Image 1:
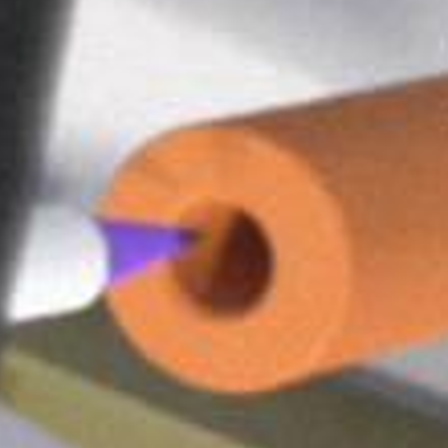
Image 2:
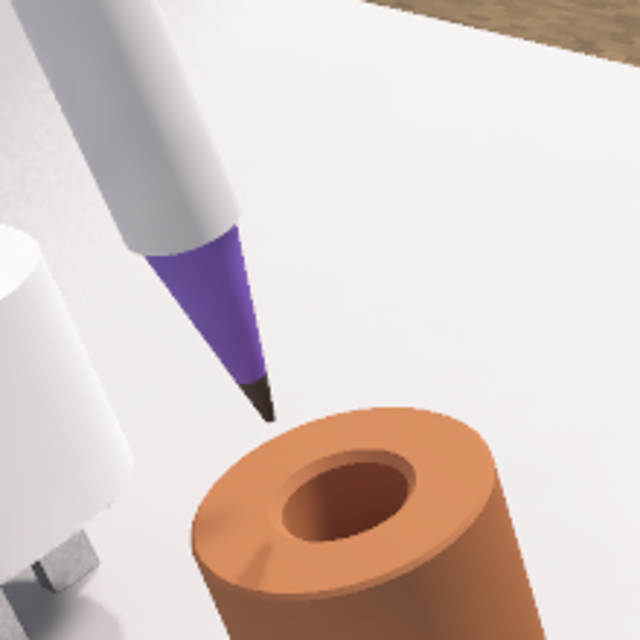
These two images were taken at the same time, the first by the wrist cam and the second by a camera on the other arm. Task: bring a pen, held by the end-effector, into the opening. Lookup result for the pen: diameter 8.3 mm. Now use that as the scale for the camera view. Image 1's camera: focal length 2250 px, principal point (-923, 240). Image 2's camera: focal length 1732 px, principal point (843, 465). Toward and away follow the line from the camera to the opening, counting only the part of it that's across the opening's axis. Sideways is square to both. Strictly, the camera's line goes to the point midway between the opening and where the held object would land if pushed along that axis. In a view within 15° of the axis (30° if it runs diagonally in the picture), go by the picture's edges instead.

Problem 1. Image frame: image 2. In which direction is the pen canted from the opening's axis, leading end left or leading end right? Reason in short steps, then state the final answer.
Leading end at (270, 420)
30 mm back along its center line: (111, 61)
If it were straight, that would be at (130, 54)
The difference has a component of 20.1 px left
At about 16.04 px/mm, that's 20.1 / 16.04 = 1.3 mm
Its rear end leans asin(1.3 / 30) = 2° that way, so its leading end points right
=> Right
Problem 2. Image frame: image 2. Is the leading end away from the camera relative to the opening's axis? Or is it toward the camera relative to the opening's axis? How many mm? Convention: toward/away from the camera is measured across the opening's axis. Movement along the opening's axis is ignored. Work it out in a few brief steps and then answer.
Image 2: leading end at (270, 420), opening at (342, 493)
Image 1: leading end at (199, 234), opening at (213, 257)
Let g be the gap along the axis, d the offset away from image 2's camera, and s the offset to the right in image 2
s ≈ -3.1 mm
In image 2 it looks 7.1 mm out along the axis: 0.82 g + 0.57 d + 0.01 s = 7.1
In image 1 it looks 0.5 mm out along the axis: 0.57 g - 0.79 d + 0.21 s = 0.5
Solving: g = 6.5 mm, d = 3.2 mm
=> Away, 3.2 mm
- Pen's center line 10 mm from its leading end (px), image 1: (122, 247)
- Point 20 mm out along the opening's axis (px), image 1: (63, 294)
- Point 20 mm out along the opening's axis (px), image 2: (262, 274)
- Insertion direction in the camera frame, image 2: [0.11, 0.79, 0.61]
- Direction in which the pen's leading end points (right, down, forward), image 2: [0.14, 0.77, 0.63]
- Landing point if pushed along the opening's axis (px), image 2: (295, 485)
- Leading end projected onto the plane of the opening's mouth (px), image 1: (246, 223)
